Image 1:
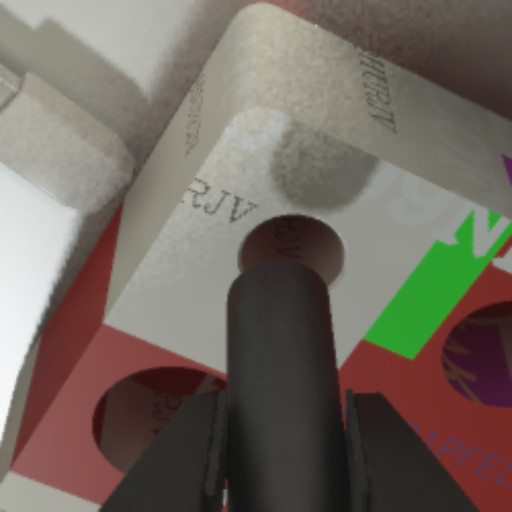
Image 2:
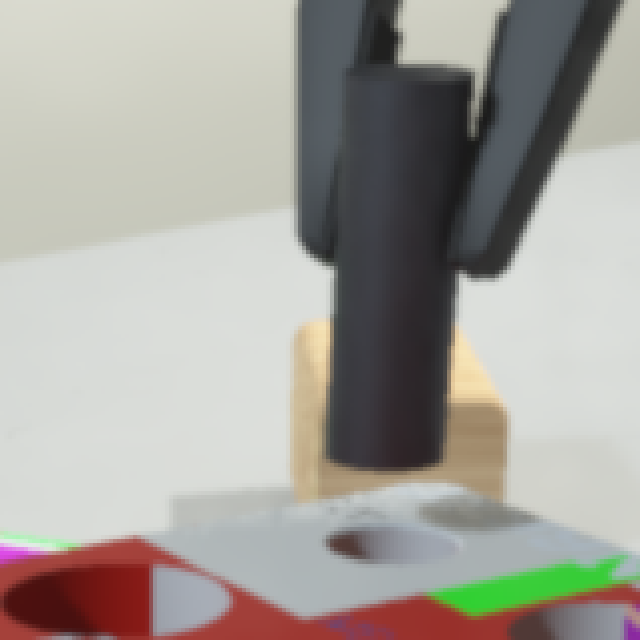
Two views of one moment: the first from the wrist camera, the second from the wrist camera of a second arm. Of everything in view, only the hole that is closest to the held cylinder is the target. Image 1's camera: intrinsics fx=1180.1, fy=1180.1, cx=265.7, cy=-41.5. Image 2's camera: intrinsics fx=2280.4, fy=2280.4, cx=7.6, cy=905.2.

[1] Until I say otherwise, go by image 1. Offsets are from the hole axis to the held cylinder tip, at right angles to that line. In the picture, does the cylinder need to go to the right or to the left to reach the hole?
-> It needs to go to the right.

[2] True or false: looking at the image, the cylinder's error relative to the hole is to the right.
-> False

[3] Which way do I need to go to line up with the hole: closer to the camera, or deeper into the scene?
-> Deeper into the scene.

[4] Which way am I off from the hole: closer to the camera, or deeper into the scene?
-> Closer to the camera.

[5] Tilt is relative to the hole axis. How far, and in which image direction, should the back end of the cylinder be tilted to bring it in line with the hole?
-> 2° to the left

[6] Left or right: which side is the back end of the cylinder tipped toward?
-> Right
